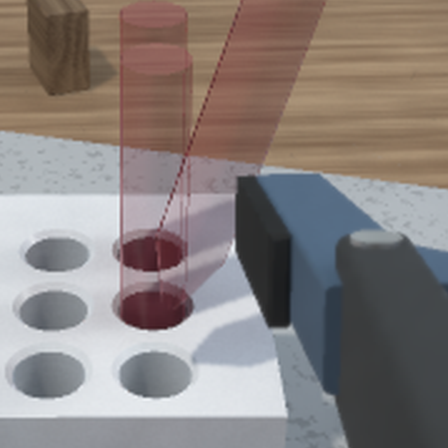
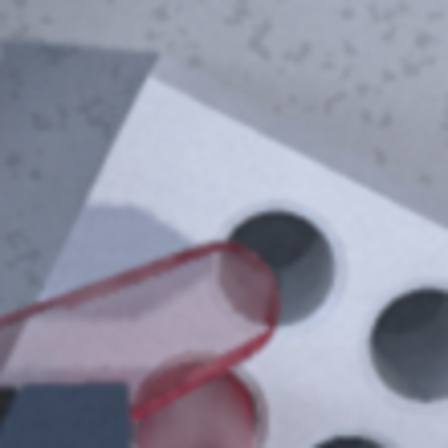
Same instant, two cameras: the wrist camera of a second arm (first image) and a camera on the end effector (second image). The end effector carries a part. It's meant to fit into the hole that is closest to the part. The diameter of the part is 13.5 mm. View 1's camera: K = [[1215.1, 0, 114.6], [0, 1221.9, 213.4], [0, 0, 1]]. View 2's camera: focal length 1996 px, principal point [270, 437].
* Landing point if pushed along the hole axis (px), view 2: [256, 265]
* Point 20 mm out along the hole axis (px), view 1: [156, 284]
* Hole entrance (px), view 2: [276, 270]
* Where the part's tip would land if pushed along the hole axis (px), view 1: [168, 367]
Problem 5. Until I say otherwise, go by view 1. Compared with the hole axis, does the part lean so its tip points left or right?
Left
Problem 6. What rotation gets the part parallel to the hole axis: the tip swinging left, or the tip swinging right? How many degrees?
Right, 17 deg
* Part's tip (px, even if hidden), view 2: [257, 286]
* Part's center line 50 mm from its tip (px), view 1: [262, 56]
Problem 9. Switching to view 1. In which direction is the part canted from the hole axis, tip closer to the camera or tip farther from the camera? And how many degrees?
Closer, 10 deg
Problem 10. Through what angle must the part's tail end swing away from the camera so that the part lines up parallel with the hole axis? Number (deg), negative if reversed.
-10
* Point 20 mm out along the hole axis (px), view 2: [280, 299]
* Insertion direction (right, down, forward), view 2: [-0.02, -0.24, 0.97]
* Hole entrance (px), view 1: [155, 369]
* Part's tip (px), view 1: [169, 304]
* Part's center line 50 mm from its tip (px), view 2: [76, 369]
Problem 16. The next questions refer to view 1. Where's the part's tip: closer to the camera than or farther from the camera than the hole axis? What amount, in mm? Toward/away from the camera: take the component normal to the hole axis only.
Farther, 0.6 mm
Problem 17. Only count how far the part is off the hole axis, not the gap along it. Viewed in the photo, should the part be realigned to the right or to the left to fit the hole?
Left
